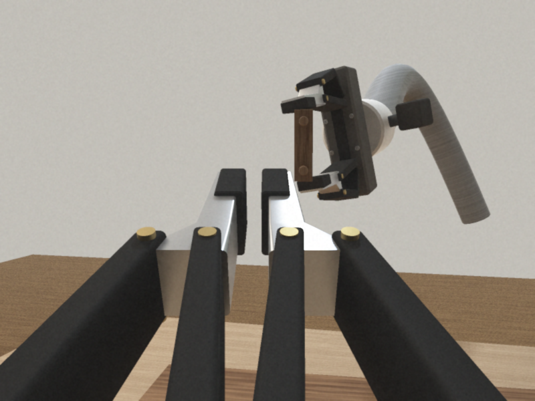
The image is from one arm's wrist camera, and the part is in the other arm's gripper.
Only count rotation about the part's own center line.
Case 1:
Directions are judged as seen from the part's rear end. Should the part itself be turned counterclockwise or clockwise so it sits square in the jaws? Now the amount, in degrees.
Clockwise, 12°
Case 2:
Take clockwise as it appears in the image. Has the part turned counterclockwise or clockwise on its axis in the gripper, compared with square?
Clockwise
